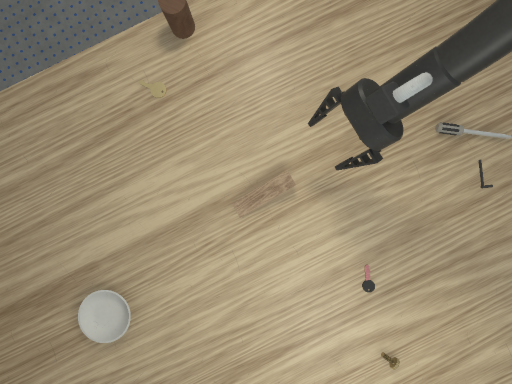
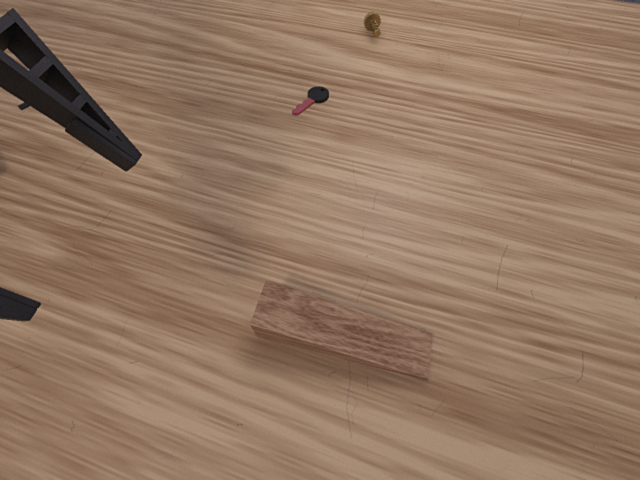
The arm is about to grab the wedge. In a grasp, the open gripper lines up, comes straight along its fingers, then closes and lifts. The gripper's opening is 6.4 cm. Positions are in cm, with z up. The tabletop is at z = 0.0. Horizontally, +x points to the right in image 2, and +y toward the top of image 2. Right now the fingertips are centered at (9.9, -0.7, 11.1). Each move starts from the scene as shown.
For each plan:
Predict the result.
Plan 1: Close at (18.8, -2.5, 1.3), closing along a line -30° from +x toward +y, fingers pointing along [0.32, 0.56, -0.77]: A finger hits the wedge on the way in.
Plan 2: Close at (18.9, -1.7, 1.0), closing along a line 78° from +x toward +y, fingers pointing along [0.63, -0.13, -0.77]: It's held firmly, and lifts cleanly.
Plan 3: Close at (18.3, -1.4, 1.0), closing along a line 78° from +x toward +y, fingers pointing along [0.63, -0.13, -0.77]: It's held firmly, and lifts cleanly.
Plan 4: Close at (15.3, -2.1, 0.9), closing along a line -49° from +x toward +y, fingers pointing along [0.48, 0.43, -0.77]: A finger catches its edge, and pushes it aside.
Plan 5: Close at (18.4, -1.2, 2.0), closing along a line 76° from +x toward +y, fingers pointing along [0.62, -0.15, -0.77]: It's held firmly, and lifts cleanly.
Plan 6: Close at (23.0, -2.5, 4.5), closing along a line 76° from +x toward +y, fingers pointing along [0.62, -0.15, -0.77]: The fingers miss it, and close on air.
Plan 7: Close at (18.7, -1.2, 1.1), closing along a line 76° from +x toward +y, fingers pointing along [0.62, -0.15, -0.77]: It's held firmly, and lifts cleanly.
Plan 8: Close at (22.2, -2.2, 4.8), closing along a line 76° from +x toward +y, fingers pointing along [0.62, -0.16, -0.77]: The fingers miss it, and close on air.
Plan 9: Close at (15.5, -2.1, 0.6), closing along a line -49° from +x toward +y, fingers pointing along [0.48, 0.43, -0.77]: It slips out as the fingers close.
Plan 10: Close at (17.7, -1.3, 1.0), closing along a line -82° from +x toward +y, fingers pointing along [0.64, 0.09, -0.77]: It's held firmly, and lifts cleanly.
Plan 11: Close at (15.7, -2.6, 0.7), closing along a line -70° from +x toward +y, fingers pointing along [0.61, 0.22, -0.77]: A finger catches its edge, and pushes it aside.
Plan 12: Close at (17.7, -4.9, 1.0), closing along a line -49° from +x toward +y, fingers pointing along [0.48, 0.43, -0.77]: A finger hits the wedge on the way in.
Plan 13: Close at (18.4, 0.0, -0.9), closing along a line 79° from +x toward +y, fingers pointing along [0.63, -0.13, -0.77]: A finger hits the table on the way in.
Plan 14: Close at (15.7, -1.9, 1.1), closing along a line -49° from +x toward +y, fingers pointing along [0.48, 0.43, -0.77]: It slips out as the fingers close.
